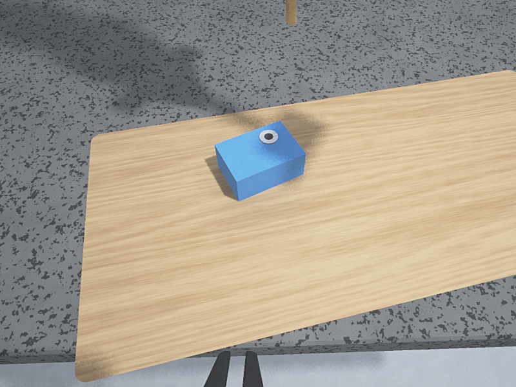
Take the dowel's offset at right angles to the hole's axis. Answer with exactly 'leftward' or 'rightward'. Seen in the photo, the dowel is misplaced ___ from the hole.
rightward
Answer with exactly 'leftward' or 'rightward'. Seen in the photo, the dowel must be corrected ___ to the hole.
leftward
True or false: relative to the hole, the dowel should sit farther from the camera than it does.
False
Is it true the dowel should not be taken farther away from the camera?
Yes
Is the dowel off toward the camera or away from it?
away
